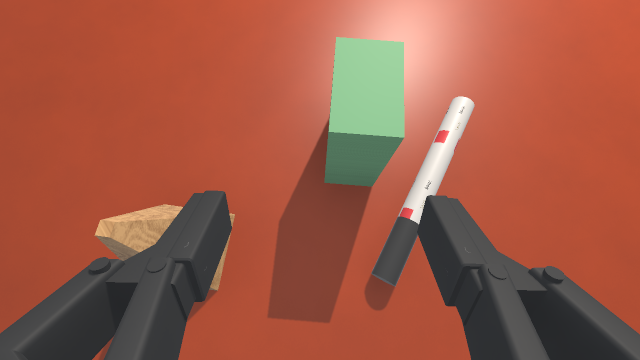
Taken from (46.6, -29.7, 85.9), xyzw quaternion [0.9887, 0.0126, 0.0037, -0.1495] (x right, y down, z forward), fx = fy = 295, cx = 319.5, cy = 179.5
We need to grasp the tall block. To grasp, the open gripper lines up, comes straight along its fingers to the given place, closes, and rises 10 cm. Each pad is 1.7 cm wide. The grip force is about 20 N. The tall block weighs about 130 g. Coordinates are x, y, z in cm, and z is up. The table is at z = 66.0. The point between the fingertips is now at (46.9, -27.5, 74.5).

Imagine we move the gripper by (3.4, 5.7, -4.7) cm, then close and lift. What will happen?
It's held firmly, and lifts cleanly.

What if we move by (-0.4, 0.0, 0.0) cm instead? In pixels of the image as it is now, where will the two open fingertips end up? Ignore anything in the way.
(218, 210) and (410, 214)
